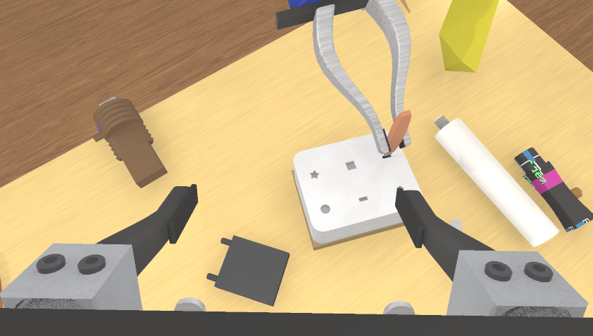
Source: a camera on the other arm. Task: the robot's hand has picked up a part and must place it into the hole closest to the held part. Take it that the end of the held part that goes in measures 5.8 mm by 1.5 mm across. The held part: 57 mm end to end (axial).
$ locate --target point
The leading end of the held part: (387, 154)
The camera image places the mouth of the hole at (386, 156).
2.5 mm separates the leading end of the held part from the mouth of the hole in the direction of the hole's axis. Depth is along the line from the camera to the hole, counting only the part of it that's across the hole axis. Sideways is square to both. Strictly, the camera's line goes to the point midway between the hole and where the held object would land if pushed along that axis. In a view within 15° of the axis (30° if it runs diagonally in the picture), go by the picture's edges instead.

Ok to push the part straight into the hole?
No. Swing the part's rear end 3 degrees away from the viewer, pivoting on its tip. Turn it 2 degrees clockwise, as seen from its rear end. Then slide it straight in.
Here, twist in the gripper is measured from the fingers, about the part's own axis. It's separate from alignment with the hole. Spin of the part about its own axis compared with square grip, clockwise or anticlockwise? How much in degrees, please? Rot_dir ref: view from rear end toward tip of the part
Unclear from this view: somewhere between 17 degrees clockwise and 18 degrees anticlockwise. A closer look or another angle would help.
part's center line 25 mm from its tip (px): (394, 138)
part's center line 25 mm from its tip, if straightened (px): (394, 136)
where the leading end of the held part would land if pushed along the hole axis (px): (386, 156)
